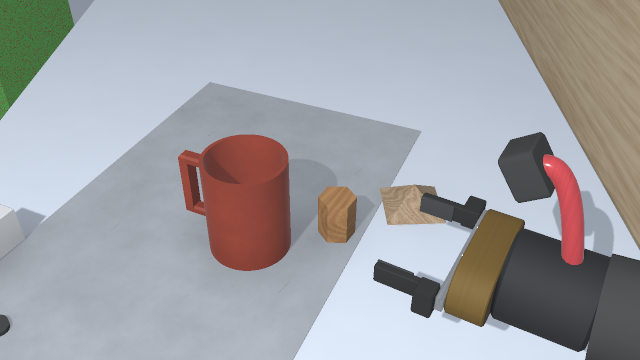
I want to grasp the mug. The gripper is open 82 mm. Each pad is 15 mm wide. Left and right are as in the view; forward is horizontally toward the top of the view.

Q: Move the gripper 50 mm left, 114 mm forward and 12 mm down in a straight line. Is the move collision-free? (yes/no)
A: yes
